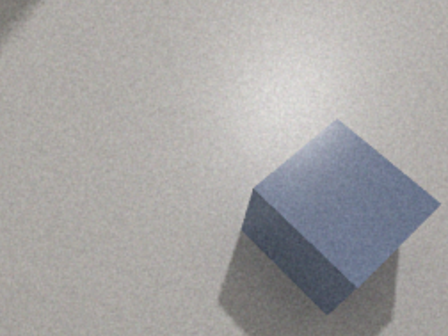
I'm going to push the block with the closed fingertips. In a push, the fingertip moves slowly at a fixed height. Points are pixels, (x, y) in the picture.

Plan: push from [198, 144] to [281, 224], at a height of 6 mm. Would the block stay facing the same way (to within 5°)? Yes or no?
No
